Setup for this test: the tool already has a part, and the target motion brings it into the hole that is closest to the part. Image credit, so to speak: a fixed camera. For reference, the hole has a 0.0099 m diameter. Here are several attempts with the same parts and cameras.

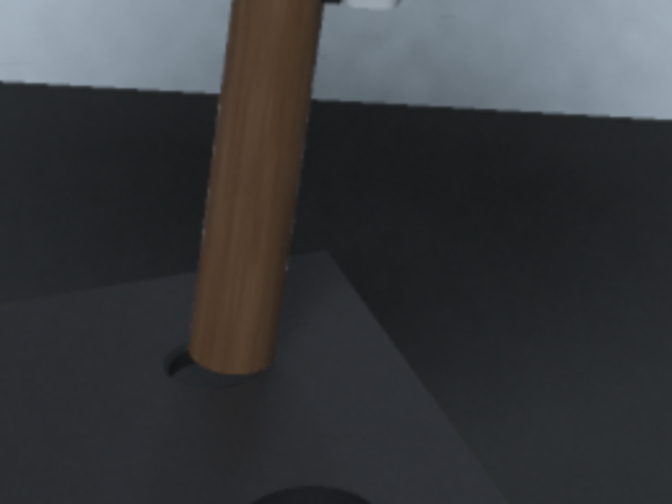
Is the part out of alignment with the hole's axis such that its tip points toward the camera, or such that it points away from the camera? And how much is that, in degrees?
1.9 degrees away
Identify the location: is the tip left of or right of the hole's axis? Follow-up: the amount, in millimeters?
1.8 mm right
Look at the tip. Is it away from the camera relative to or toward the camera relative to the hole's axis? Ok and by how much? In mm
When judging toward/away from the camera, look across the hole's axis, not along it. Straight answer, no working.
0.8 mm away
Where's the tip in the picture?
(231, 351)
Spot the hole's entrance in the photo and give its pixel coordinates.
(215, 362)
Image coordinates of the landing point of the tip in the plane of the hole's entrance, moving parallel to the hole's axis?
(232, 357)

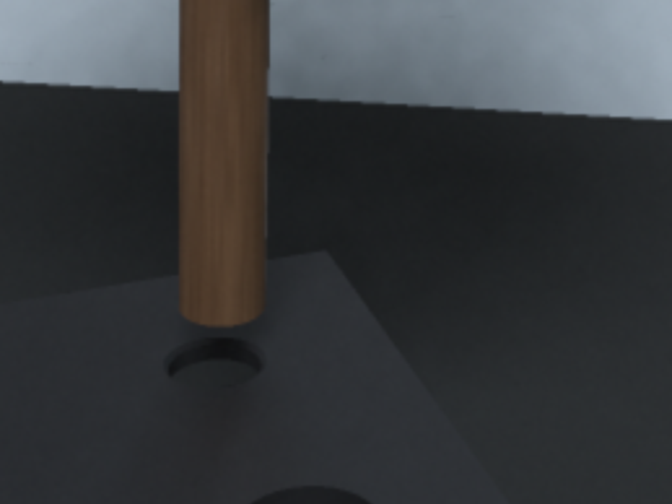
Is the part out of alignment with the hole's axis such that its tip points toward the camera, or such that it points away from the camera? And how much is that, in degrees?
0.3 degrees away
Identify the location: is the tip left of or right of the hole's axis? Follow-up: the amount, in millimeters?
0.9 mm right
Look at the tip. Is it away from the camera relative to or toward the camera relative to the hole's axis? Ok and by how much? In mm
3.7 mm away
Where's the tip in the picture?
(222, 305)
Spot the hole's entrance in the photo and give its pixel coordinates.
(215, 362)
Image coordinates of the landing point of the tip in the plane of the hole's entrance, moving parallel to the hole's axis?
(222, 344)

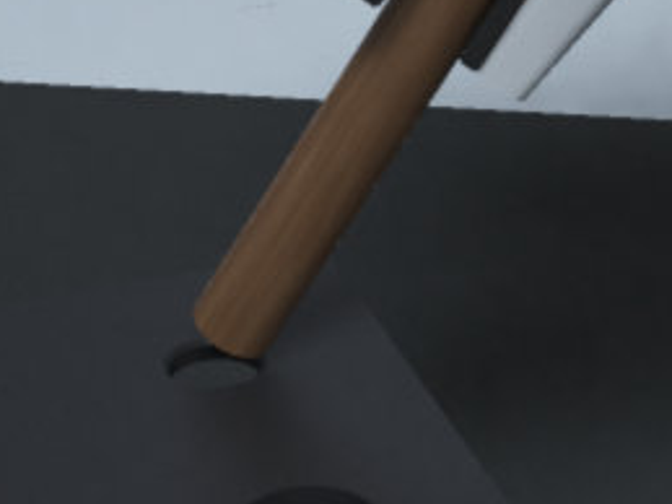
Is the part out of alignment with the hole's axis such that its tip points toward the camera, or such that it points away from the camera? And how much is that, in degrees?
9.3 degrees away
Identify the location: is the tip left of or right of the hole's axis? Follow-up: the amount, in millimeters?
1.9 mm right
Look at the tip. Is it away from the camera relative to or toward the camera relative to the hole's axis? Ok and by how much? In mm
1.4 mm away
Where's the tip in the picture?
(232, 327)
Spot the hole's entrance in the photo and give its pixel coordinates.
(215, 362)
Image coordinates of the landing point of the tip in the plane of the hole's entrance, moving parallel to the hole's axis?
(232, 355)

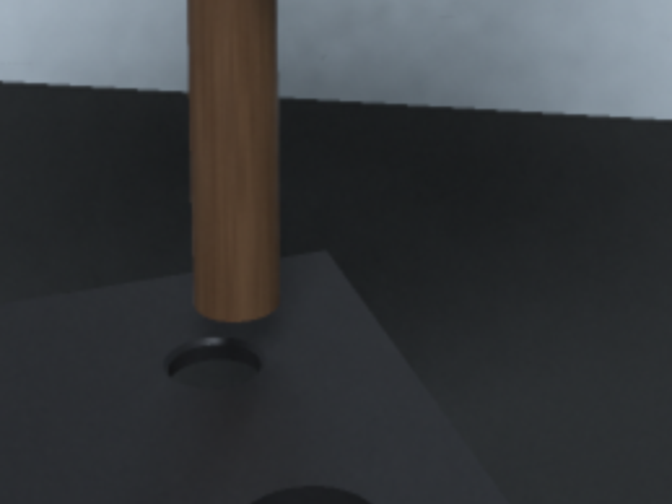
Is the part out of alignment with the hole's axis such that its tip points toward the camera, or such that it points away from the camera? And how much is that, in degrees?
0.0 degrees
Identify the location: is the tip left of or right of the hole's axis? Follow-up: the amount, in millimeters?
2.5 mm right
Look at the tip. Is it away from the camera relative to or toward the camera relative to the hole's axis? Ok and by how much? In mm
4.3 mm away
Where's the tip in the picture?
(237, 301)
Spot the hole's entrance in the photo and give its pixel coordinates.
(215, 362)
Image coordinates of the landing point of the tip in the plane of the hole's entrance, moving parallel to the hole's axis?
(238, 341)

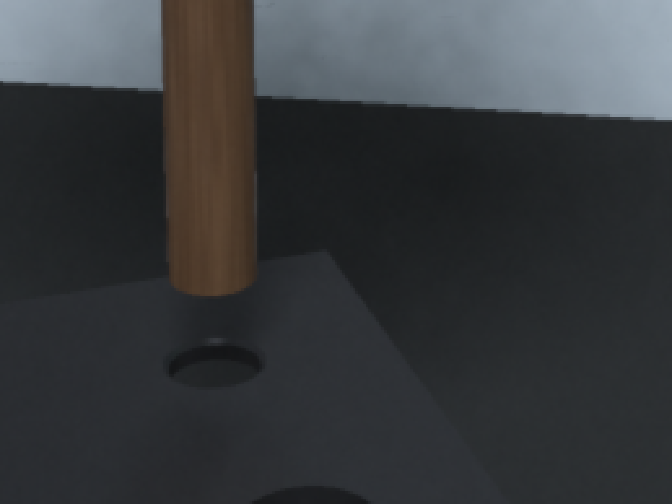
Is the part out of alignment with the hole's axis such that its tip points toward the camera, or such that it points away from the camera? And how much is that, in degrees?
0.0 degrees
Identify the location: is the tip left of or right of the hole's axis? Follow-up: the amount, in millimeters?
0.0 mm
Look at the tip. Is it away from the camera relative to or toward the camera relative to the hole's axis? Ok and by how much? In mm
0.0 mm
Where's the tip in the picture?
(213, 275)
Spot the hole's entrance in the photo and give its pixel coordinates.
(215, 362)
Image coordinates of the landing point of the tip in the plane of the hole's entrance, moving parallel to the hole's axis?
(215, 362)

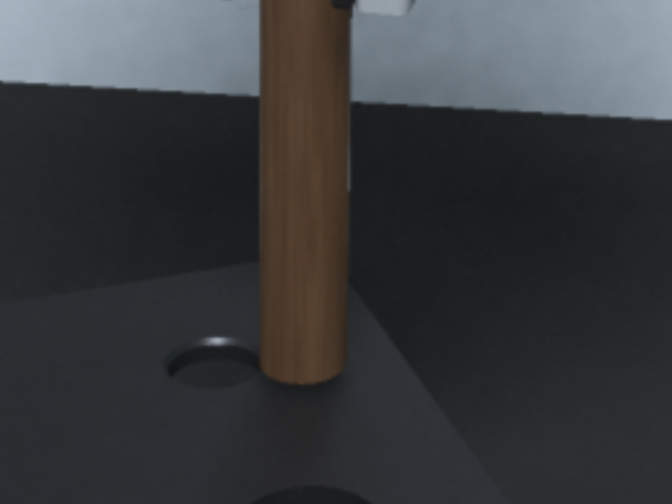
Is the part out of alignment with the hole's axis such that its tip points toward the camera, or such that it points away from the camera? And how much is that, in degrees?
1.4 degrees away
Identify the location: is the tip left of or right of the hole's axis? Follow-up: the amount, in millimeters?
9.4 mm right
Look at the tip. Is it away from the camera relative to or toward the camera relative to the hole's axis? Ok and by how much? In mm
2.6 mm toward
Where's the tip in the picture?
(303, 360)
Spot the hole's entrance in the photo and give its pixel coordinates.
(215, 362)
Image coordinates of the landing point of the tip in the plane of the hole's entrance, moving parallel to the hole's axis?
(303, 370)

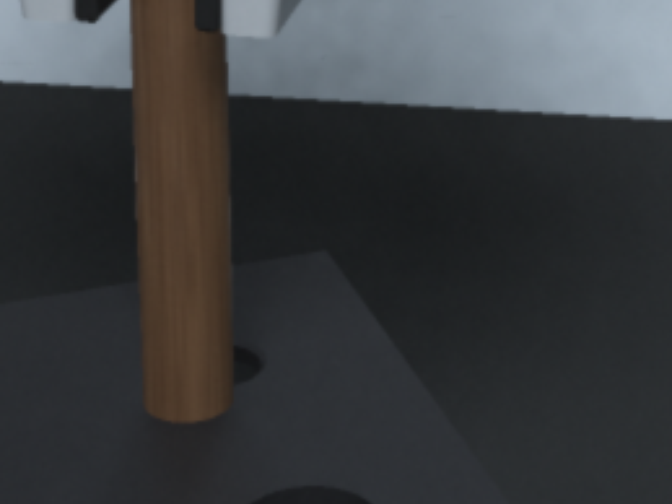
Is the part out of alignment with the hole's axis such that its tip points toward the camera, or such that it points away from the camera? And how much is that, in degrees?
0.3 degrees toward
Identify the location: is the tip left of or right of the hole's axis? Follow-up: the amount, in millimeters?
2.8 mm left
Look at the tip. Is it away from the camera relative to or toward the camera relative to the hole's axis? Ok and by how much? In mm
7.7 mm toward
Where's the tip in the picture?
(188, 399)
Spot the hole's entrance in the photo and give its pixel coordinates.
(215, 362)
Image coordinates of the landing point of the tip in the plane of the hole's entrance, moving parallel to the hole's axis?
(188, 400)
